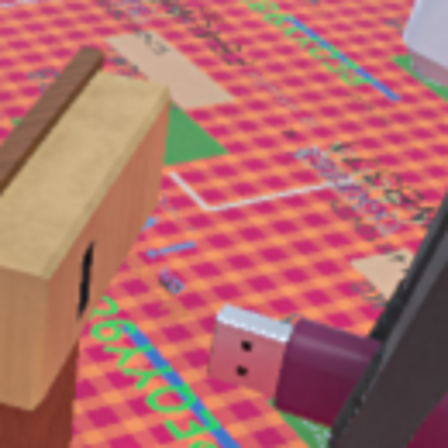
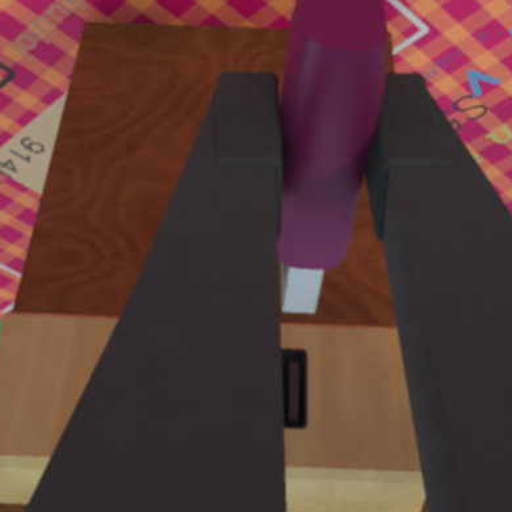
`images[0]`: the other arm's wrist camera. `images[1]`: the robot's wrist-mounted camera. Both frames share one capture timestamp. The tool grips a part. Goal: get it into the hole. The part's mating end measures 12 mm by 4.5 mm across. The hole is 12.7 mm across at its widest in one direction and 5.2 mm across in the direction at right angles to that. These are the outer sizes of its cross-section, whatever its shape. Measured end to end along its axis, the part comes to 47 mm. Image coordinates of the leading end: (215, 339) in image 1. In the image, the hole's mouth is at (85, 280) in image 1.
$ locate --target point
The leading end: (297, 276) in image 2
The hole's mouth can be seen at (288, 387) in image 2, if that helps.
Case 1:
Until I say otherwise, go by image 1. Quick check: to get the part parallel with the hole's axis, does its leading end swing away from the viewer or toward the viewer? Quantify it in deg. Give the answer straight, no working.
2° toward

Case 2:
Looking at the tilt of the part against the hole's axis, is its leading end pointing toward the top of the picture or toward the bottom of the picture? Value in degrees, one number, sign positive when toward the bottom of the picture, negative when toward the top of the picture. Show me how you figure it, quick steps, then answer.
Leading end at (215, 339)
30 mm back along its center line: (393, 398)
If it were straight, that would be at (396, 388)
The difference has a component of 9.9 px toward the bottom of the picture
At about 6.32 px/mm, that's 9.9 / 6.32 = 1.6 mm
Its back end leans asin(1.6 / 30) = 3° that way, so its leading end points toward the top of the picture
Answer: -3

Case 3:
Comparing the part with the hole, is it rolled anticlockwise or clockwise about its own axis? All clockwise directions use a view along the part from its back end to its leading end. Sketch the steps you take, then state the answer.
Across its leading end, its midline runs from (210, 368) to (220, 310)
Matched to the hole, that would run from (209, 368) to (220, 309)
So it's rolled about 2° anticlockwise
Answer: Anticlockwise

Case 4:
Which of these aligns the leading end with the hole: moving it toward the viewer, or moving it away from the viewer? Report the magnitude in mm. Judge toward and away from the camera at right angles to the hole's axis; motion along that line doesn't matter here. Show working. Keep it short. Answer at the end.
Image 1: leading end at (215, 339), hole at (85, 280)
Image 2: leading end at (297, 276), hole at (288, 387)
Let g be the gap along the axis, d the offset away from image 1's camera, and s the offset downward in image 1
s ≈ 4.0 mm
In image 1 it looks 22.4 mm out along the axis: 0.97 g + 0.23 d = 22.4
In image 2 it looks 0.2 mm across the axis (right is positive): -0.83 d + 0.55 s = 0.2
Solving: g = 22.5 mm, d = 2.4 mm
Answer: 2.4 mm toward
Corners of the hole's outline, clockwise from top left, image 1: (93, 240), (87, 303), (77, 320), (82, 256)
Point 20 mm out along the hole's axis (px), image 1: (204, 311)
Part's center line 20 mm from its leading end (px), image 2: (314, 179)
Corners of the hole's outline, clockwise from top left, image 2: (272, 349), (305, 350), (305, 427), (269, 425)
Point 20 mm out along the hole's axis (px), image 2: (293, 315)
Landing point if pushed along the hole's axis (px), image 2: (291, 360)
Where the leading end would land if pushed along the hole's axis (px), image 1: (82, 305)
